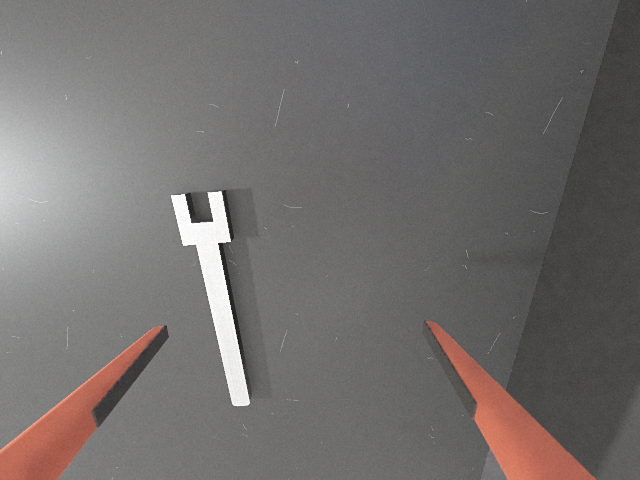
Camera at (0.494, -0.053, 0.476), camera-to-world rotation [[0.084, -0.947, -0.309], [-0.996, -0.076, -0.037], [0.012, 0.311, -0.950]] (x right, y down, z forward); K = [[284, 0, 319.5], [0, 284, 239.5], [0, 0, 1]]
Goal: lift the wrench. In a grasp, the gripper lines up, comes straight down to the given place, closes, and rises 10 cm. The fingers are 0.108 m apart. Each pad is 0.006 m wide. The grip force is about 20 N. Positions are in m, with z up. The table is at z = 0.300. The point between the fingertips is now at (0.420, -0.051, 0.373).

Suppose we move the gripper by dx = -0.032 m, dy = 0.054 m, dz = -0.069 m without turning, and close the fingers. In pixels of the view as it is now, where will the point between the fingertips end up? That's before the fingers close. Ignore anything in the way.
(220, 301)

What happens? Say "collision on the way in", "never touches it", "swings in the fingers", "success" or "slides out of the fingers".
success

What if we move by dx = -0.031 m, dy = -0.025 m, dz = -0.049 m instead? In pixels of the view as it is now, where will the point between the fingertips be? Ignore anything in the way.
(338, 326)

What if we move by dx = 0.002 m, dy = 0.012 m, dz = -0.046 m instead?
(279, 275)

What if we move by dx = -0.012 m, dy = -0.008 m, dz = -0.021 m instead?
(312, 324)

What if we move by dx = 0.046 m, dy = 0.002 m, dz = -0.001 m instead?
(296, 223)

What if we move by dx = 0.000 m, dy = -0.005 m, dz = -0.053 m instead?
(309, 275)

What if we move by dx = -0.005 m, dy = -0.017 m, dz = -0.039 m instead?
(330, 295)
